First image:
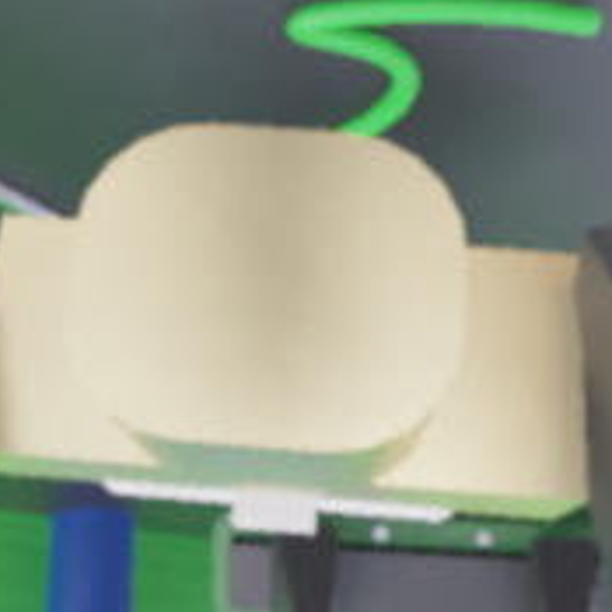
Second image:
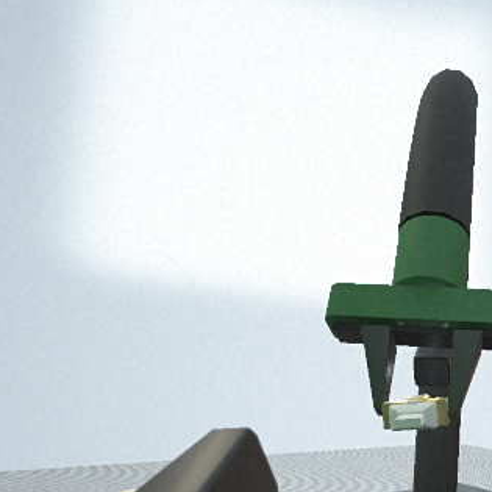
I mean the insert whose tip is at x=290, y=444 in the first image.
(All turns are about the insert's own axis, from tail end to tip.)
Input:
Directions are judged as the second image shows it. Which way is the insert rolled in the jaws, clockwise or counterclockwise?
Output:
counterclockwise
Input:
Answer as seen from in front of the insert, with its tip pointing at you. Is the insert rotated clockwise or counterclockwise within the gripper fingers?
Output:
counterclockwise
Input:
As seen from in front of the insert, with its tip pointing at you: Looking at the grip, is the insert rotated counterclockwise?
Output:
yes
